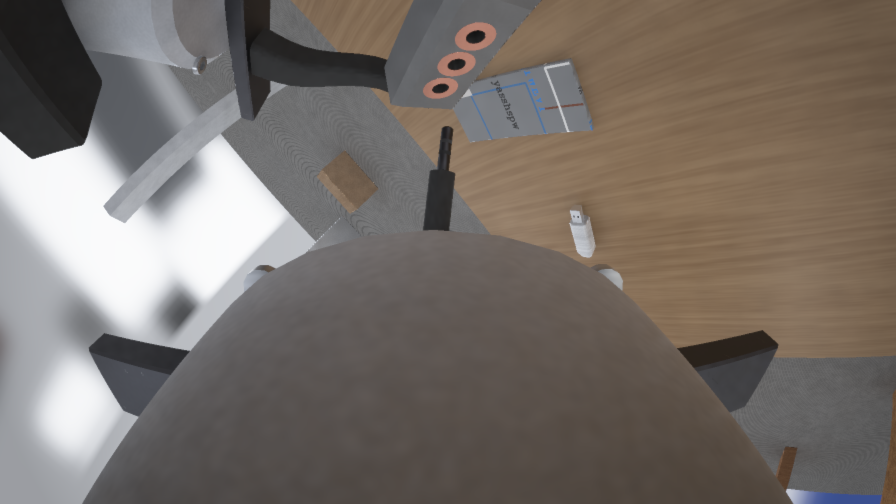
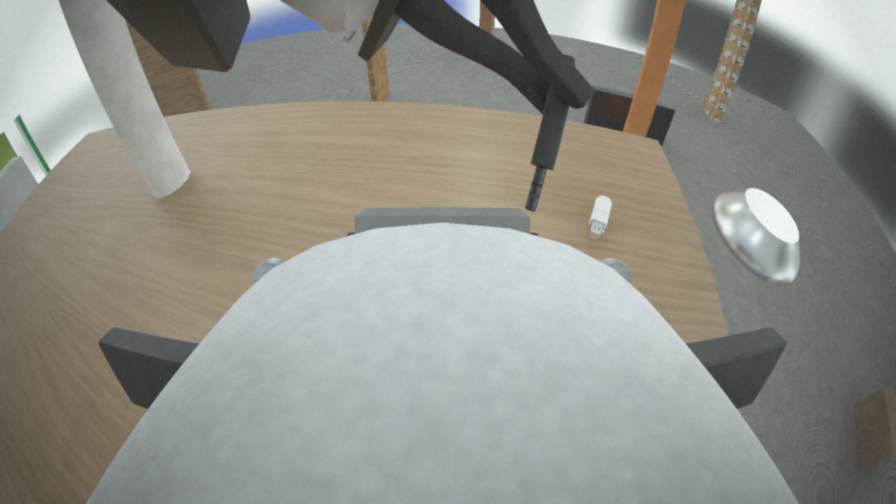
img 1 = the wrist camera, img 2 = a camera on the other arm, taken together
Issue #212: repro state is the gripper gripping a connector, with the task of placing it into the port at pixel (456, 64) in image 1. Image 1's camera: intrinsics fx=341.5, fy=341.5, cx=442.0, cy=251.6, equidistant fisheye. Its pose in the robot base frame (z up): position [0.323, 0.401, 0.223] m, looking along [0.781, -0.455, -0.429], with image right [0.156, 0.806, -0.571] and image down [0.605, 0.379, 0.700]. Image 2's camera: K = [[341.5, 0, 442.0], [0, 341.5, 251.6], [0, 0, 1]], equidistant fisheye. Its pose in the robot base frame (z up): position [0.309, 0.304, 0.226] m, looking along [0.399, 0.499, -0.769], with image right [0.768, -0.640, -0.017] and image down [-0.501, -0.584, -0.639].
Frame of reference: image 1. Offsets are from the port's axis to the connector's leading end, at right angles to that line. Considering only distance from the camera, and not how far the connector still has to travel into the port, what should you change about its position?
Move it closer to the camera

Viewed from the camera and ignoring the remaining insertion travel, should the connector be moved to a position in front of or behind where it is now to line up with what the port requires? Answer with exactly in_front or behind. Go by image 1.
in_front

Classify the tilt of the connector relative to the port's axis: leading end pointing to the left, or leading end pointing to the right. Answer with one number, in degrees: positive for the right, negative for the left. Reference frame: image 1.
19

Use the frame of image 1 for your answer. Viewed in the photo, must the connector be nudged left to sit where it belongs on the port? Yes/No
No

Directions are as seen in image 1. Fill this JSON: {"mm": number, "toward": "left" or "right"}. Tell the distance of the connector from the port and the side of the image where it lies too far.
{"mm": 6, "toward": "left"}

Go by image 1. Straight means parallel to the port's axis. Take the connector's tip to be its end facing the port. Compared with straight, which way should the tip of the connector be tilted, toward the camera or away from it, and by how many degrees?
Away from the camera, 6°

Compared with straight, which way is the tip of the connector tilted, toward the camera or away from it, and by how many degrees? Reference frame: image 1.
Toward the camera, 6°
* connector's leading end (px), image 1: (447, 127)
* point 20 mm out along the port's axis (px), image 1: (477, 138)
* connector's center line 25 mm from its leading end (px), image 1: (438, 210)
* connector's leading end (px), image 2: (529, 210)
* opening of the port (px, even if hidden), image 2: (446, 210)
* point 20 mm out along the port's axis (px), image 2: (445, 141)
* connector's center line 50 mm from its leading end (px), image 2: (567, 61)
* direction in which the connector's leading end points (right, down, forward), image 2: [-0.25, 0.95, 0.21]
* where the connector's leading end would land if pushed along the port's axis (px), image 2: (530, 215)
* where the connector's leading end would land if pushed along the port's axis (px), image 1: (446, 123)
